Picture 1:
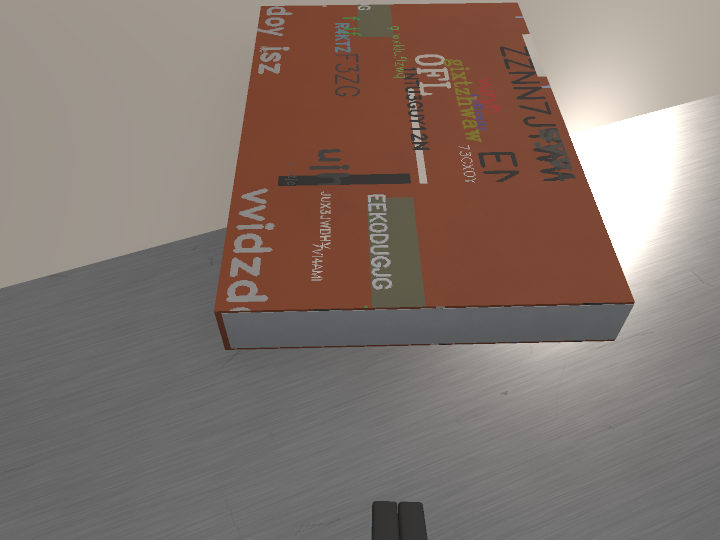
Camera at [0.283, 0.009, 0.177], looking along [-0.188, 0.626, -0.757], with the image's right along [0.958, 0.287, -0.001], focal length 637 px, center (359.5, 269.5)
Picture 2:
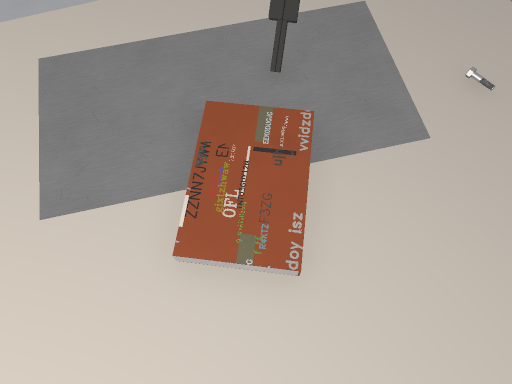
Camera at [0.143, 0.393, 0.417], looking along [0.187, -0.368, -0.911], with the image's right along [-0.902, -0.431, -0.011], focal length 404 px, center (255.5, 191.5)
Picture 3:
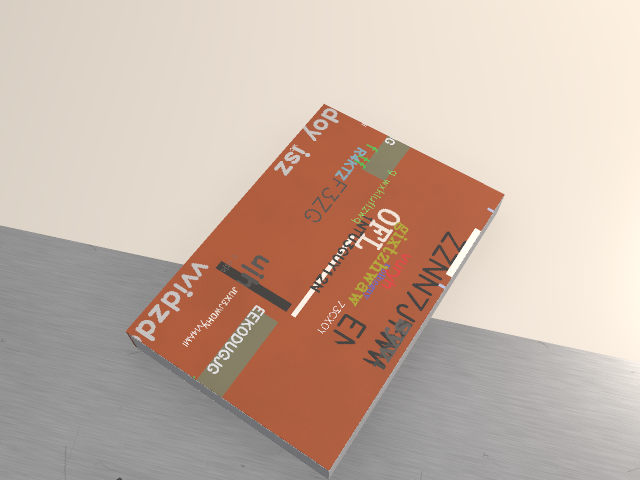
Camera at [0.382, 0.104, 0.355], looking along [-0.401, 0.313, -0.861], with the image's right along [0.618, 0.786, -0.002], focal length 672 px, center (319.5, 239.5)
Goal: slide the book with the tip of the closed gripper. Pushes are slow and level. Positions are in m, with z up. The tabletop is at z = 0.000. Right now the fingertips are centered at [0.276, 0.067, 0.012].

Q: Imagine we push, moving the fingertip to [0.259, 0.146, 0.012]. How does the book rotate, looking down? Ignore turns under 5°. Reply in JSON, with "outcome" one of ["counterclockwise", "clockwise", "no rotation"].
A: {"outcome": "no rotation"}

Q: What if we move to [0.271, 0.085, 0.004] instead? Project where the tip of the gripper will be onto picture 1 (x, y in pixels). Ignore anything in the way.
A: [395, 463]

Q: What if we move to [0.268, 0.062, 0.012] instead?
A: [362, 529]

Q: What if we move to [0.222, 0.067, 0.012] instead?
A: [204, 461]
